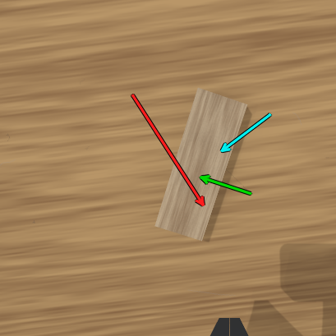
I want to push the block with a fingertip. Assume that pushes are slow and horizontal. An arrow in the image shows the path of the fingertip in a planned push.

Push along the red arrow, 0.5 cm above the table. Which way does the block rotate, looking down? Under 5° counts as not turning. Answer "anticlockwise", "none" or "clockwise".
anticlockwise
